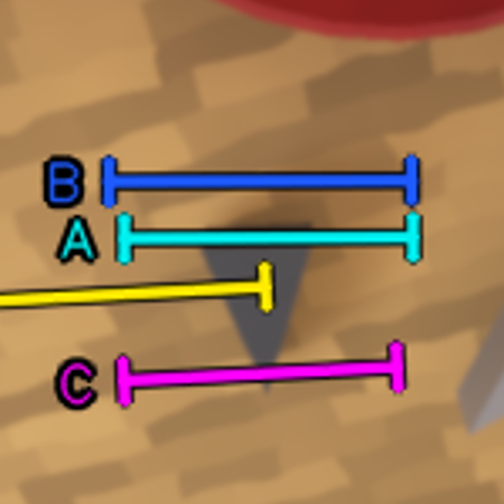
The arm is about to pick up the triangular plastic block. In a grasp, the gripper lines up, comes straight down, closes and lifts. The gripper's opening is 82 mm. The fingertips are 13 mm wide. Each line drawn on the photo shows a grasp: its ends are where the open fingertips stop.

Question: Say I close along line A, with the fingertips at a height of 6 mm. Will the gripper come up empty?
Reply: No.
